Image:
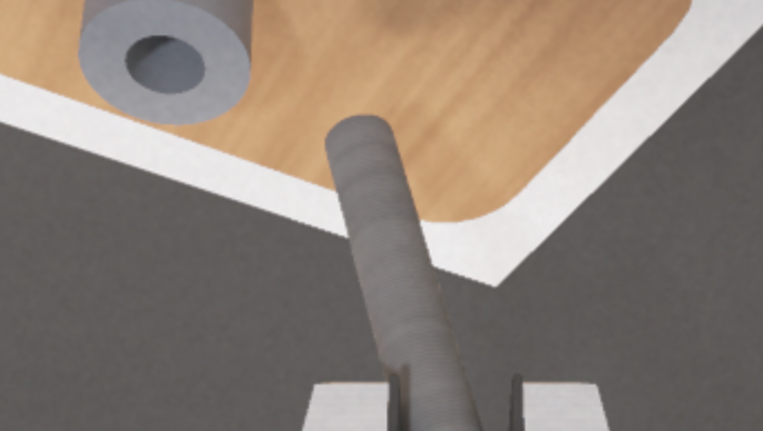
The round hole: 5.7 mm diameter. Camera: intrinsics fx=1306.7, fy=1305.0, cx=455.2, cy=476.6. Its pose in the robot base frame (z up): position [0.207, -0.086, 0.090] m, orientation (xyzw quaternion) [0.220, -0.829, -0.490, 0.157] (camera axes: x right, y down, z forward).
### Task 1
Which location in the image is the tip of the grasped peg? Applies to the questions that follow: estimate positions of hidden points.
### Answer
[357, 136]
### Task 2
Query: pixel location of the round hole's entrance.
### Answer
[165, 65]
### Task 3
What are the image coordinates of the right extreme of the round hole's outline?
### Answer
[205, 68]
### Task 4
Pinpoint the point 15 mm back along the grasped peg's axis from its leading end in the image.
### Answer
[399, 285]
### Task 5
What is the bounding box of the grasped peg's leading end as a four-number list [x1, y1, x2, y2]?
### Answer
[329, 114, 385, 157]
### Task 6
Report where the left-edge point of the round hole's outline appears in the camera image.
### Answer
[125, 62]
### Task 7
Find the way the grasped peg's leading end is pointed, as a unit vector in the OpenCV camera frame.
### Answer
[-0.24, -0.84, 0.49]
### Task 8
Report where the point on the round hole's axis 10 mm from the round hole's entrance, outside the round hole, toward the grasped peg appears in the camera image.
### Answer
[156, 172]
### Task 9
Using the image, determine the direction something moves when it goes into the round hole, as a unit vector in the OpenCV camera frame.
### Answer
[-0.04, -0.88, 0.47]
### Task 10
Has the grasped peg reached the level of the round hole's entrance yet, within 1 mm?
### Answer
yes
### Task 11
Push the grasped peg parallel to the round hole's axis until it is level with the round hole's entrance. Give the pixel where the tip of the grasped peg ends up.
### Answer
[357, 130]
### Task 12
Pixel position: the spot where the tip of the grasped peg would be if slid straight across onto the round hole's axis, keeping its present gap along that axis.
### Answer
[164, 71]
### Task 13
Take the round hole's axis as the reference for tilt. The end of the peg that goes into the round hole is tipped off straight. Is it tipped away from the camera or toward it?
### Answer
away
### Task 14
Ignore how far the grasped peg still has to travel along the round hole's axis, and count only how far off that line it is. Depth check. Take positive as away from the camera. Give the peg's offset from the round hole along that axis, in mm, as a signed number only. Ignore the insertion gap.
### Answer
+5
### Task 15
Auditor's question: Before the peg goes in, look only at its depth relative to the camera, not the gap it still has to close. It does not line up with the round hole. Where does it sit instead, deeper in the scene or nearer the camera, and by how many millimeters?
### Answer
Deeper in the scene, 5 mm
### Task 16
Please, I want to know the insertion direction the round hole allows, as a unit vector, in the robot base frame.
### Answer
[0.00, 0.00, -1.00]
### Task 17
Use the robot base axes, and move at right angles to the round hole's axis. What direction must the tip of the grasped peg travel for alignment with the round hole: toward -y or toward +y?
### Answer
+y
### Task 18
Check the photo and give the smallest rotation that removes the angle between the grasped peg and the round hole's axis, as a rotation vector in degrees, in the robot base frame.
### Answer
[-8, 9, 0]
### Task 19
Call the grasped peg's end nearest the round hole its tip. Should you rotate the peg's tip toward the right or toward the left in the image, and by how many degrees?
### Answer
Toward the right, 10.7°
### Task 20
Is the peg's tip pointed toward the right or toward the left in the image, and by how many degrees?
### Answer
Toward the left, 10.7°
